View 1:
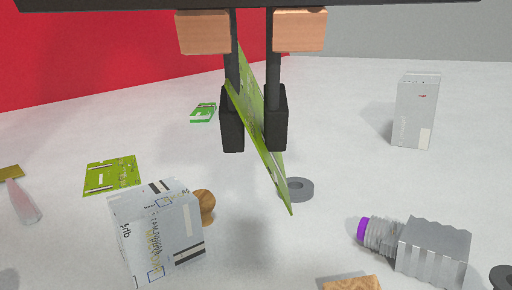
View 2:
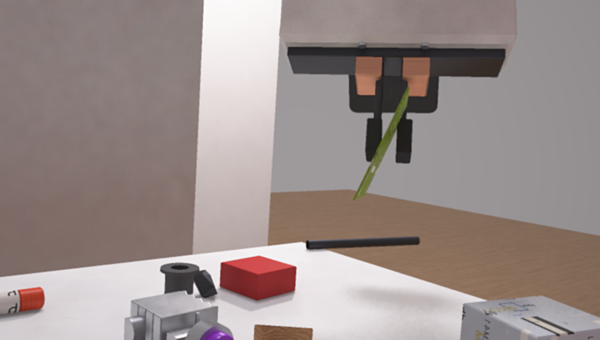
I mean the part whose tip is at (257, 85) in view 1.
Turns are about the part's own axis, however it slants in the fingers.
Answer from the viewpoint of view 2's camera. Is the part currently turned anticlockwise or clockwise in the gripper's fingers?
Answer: clockwise

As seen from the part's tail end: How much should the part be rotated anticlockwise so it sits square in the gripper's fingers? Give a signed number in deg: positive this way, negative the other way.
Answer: -23
